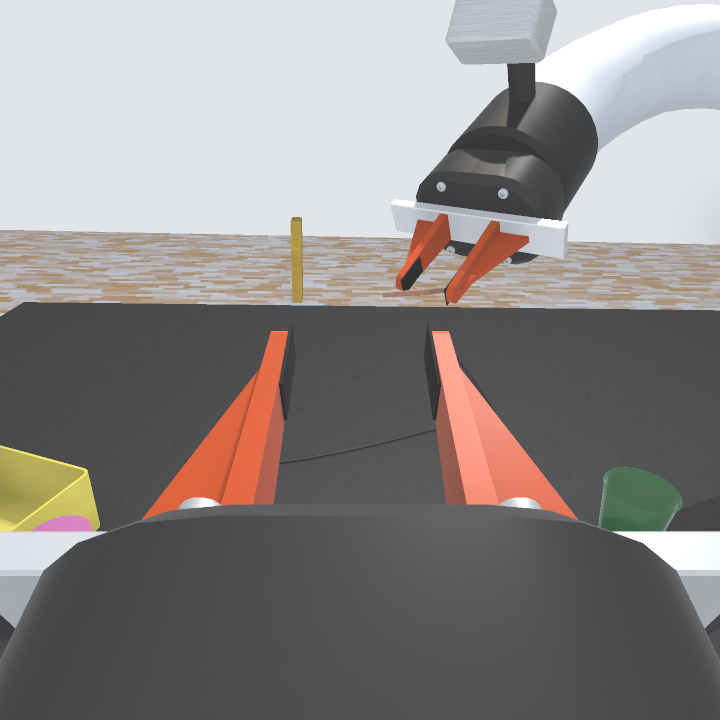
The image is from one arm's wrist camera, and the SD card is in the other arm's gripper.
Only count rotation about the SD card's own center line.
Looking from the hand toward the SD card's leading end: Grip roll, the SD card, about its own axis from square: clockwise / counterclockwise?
clockwise
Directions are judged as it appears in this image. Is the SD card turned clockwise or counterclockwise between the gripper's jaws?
counterclockwise
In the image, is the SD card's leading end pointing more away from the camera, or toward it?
toward
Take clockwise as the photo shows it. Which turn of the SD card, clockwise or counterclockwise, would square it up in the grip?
clockwise
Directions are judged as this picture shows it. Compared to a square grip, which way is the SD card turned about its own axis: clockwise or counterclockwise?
counterclockwise
